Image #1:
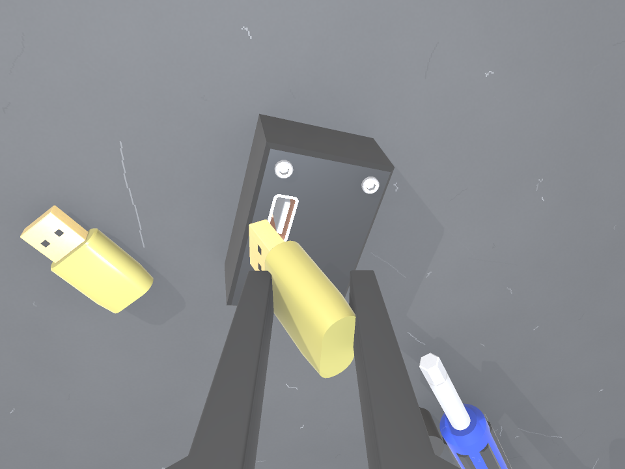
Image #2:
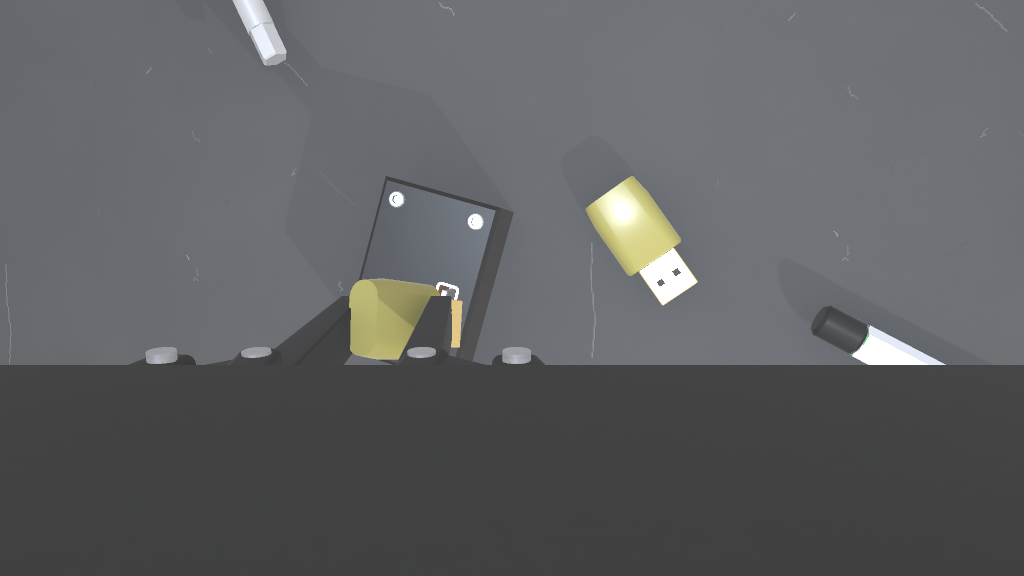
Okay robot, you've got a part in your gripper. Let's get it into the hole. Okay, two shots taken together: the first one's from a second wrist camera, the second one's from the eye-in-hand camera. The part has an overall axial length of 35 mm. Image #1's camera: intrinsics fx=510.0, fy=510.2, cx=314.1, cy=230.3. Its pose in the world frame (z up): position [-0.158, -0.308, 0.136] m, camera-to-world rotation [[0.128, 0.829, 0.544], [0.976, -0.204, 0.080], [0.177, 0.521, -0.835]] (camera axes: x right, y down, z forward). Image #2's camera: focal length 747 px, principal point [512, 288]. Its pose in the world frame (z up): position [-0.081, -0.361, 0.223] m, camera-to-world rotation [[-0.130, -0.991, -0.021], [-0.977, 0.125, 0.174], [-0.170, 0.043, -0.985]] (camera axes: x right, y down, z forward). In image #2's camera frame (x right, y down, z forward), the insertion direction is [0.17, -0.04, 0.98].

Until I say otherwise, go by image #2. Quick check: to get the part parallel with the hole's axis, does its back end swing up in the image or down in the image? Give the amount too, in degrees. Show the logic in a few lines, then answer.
Tip at [454, 323]
30 mm back along its center line: [378, 318]
If it were straight, that would be at [420, 336]
The difference has a component of 15.9 px up in the image
At about 4.51 px/mm, that's 15.9 / 4.51 = 3.5 mm
Its back end leans asin(3.5 / 30) = 7° that way, so its tip points down in the image
=> Down, 7°
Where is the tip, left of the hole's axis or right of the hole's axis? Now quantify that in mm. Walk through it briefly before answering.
Tip at [454, 323], hole at [442, 308]
Gap along the axis ≈ 14.2 mm
Pushed straight in, it lands at [467, 319]
Its miss has a component of 24.6 px right
Scale that way ≈ 3.51 px/mm
Offset = 24.6 / 3.51 = 7.0 mm
=> Right, 7.0 mm
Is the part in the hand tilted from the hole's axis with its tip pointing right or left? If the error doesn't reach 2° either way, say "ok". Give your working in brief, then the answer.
Tip at [454, 323]
30 mm back along its center line: [378, 318]
If it were straight, that would be at [420, 336]
The difference has a component of 45.3 px left
At about 4.34 px/mm, that's 45.3 / 4.34 = 10.4 mm
Its back end leans asin(10.4 / 30) = 20° that way, so its tip points right
=> Right
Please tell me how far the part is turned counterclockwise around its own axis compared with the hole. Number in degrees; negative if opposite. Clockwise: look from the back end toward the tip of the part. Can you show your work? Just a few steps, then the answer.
Across its tip, its midline runs from [453, 347] to [455, 300]
Matched to the hole, that would run from [448, 345] to [460, 301]
So it's rolled about 15° counterclockwise
=> 15
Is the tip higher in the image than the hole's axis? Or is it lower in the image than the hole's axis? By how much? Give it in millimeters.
Lower, 2.9 mm
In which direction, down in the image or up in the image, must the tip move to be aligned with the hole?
Up
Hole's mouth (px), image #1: [280, 219]
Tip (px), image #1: [257, 241]
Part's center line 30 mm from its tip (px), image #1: [324, 328]
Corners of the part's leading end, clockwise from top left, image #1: [248, 223], [266, 218], [266, 258], [249, 263]
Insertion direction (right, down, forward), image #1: [-0.18, -0.52, 0.84]
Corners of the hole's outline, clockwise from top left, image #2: [439, 284], [456, 289], [445, 332], [428, 327]
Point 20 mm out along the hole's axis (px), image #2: [421, 314]
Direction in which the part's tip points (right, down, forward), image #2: [0.50, 0.08, 0.86]
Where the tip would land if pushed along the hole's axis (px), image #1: [253, 211]
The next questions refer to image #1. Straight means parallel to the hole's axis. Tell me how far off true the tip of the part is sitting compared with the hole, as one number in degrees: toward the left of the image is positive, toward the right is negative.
19°
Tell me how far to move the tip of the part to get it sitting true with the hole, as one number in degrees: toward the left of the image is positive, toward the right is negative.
-19°
